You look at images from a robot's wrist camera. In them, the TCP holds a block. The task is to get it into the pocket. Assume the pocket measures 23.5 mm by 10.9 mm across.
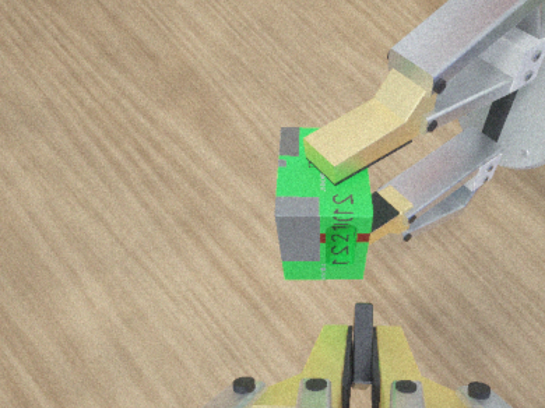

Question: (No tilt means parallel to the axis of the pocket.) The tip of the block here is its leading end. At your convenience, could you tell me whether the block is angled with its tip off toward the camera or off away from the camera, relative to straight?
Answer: Toward
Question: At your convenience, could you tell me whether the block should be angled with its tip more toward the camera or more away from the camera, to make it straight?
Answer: Away
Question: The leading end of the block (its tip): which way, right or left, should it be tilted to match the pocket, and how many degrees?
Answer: Left, 5.2°
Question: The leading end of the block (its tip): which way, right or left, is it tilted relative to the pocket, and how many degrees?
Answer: Right, 5.2°
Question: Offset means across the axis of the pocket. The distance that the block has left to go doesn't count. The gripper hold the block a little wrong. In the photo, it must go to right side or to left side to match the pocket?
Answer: Left side
